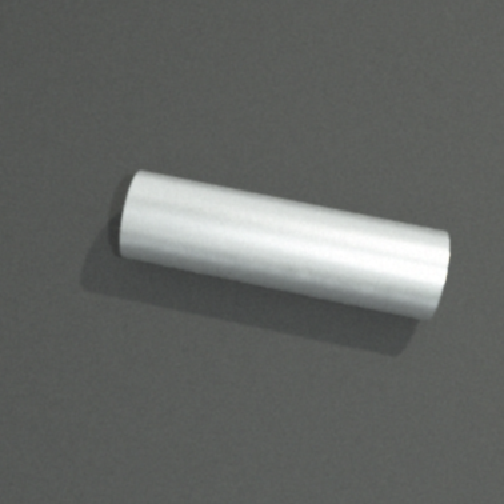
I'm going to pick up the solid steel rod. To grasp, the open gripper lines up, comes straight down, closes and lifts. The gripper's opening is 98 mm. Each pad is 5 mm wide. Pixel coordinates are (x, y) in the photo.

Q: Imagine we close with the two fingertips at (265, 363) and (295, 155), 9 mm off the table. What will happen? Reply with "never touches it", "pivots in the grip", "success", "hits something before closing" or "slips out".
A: success
